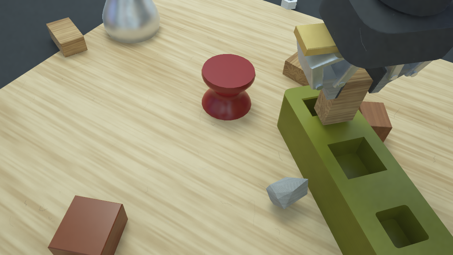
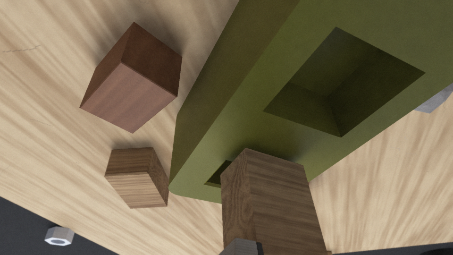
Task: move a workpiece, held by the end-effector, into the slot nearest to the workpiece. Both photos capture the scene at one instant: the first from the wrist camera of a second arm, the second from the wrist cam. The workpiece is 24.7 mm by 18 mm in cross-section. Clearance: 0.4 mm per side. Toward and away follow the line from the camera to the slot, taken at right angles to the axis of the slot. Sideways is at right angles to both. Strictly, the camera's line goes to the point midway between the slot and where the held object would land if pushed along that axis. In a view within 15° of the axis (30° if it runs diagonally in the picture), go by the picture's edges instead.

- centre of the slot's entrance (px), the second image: [244, 180]

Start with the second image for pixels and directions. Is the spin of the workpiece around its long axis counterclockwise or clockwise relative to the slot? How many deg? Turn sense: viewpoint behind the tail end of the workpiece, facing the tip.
clockwise, 2°

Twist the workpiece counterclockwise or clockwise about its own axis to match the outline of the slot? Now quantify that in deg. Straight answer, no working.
counterclockwise, 2°
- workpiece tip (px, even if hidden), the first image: [332, 114]
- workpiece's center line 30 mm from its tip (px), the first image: [344, 87]
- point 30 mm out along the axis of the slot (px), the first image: [332, 76]
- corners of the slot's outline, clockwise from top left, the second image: [226, 161], [283, 176], [258, 195], [206, 183]
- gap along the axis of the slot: 2.5 mm
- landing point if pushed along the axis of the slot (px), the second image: [260, 162]

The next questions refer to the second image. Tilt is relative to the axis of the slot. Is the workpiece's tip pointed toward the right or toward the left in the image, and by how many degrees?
Toward the left, 2°

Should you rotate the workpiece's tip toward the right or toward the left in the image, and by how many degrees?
Toward the right, 2°
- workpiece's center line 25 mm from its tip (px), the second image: [271, 234]

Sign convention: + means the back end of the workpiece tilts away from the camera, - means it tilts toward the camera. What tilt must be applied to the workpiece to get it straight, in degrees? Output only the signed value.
+2

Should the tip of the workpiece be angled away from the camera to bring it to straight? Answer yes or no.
no
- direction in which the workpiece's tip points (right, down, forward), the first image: [-0.06, 0.62, 0.78]
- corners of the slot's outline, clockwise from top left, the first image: [303, 99], [330, 94], [341, 110], [313, 115]
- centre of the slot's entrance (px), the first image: [322, 104]

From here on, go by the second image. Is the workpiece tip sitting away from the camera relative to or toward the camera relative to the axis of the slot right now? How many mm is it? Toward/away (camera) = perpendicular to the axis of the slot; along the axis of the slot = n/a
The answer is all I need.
toward, 12.7 mm

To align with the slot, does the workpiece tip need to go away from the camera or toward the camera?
away
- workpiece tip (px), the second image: [261, 167]
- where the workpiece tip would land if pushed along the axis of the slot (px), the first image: [331, 117]

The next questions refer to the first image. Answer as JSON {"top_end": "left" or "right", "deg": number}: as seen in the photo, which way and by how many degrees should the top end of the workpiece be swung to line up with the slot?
{"top_end": "left", "deg": 2}

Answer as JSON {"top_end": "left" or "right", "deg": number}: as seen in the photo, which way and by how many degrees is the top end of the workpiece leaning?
{"top_end": "right", "deg": 2}
